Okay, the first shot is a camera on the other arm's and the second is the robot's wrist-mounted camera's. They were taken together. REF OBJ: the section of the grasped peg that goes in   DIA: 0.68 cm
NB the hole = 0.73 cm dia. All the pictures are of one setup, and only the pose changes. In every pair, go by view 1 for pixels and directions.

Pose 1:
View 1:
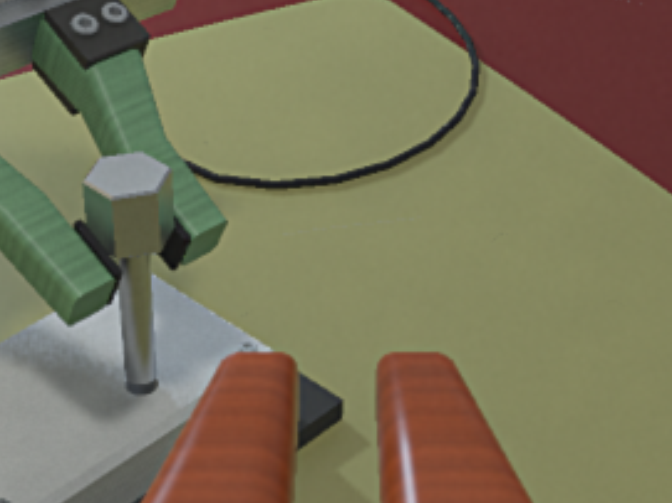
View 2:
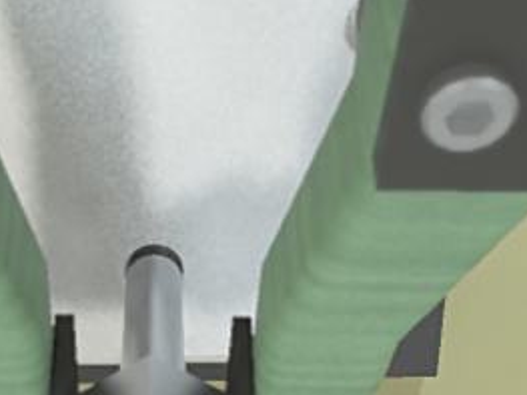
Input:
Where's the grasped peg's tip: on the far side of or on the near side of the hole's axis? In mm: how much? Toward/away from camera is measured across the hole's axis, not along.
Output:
0.0 mm
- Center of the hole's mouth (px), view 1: (141, 384)
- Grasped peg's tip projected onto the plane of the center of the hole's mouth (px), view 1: (141, 384)

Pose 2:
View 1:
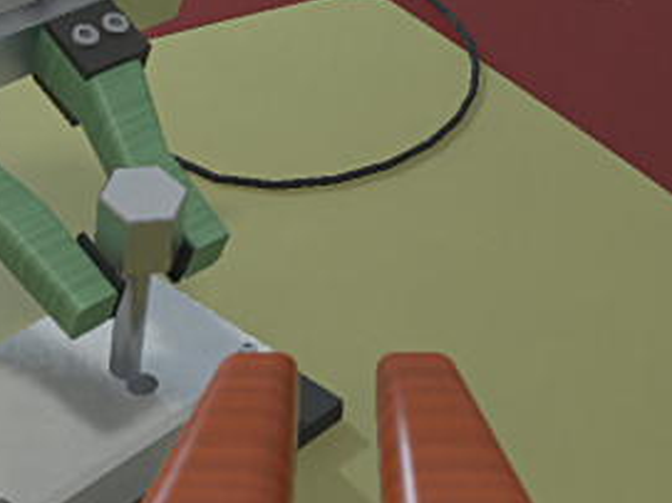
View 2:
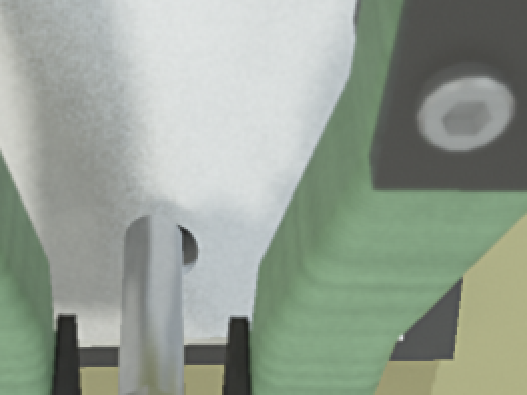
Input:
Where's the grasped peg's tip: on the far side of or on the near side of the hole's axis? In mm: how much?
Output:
Far side, 1.5 mm
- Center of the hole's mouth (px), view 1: (141, 384)
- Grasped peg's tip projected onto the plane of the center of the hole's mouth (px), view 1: (125, 380)

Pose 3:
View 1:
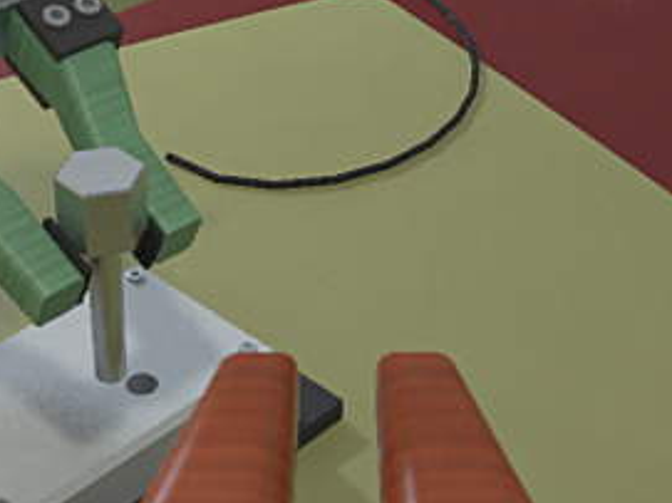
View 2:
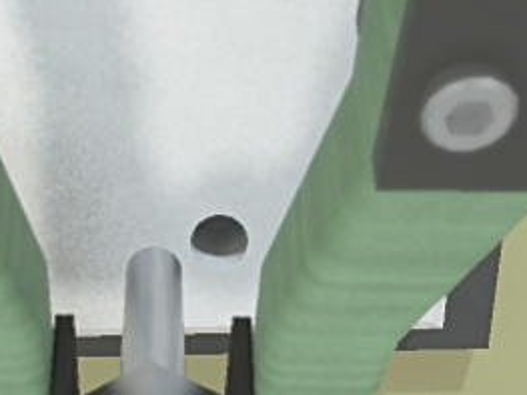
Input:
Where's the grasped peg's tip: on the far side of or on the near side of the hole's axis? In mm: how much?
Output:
Near side, 5.2 mm
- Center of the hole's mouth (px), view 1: (141, 384)
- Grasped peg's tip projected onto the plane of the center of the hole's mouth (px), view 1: (113, 402)
